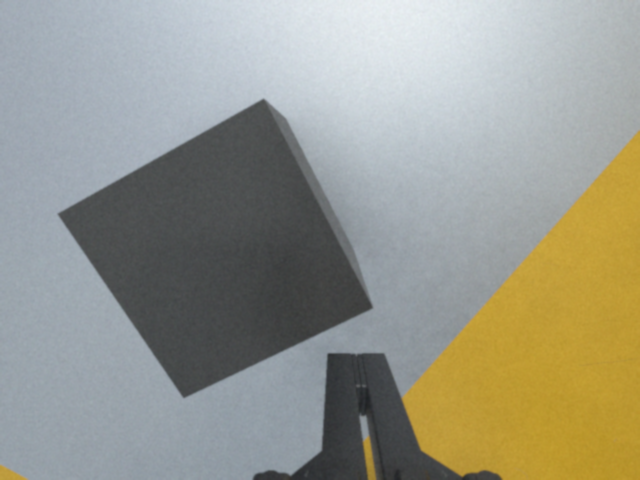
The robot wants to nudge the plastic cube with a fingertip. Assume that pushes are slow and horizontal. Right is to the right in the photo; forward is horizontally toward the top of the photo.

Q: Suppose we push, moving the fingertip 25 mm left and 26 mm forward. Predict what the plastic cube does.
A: It slides along with almost no turn.
